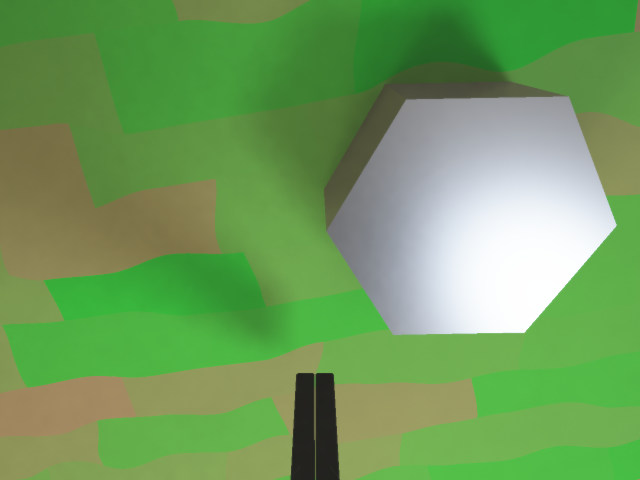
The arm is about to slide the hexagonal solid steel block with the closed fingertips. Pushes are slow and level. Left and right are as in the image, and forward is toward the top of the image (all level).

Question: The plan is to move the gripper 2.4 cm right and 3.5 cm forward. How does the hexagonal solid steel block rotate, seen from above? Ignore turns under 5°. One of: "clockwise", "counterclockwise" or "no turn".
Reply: no turn
